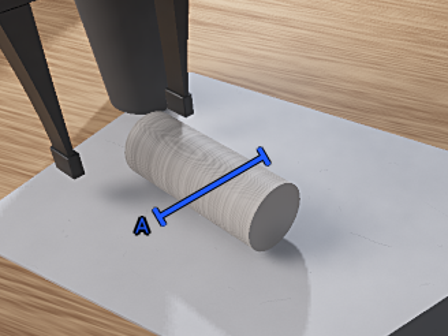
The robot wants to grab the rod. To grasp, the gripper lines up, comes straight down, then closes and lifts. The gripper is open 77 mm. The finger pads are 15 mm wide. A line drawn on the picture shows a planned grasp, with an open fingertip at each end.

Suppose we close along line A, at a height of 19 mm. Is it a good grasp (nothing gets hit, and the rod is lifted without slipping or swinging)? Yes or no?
Yes
